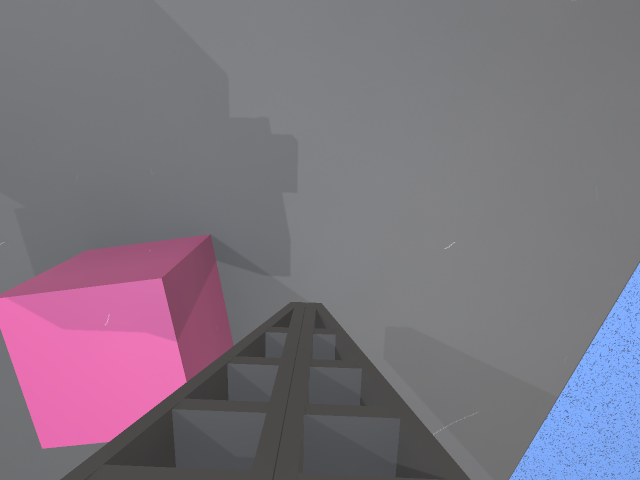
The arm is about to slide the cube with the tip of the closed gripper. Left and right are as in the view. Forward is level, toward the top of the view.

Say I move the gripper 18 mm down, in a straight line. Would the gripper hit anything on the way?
No.

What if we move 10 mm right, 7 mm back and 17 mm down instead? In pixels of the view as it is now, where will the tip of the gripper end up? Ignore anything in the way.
[335, 319]

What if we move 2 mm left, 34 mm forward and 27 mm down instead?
[302, 202]

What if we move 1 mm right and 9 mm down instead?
[309, 310]

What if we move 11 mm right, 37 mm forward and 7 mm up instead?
[341, 214]
